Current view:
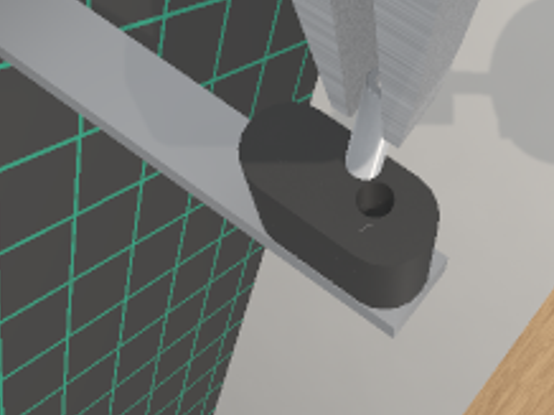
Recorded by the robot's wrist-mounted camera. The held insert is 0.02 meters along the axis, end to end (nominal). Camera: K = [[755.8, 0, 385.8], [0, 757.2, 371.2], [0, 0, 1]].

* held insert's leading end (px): (363, 163)
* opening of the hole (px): (375, 199)
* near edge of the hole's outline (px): (375, 217)
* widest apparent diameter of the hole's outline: 39 px
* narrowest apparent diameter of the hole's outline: 36 px
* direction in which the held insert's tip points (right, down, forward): [-0.21, 0.37, 0.91]
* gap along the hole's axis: 17.5 mm
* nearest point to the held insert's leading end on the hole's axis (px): (375, 156)
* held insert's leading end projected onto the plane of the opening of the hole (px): (364, 206)
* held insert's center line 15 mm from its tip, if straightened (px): (361, 117)
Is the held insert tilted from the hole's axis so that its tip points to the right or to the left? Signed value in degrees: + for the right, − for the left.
-11
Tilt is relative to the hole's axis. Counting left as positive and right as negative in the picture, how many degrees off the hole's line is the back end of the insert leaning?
-11°
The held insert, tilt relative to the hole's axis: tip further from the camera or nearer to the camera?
nearer
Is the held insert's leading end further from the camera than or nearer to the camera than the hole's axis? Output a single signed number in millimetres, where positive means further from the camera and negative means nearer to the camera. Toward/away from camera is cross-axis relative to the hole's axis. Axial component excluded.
-1.4
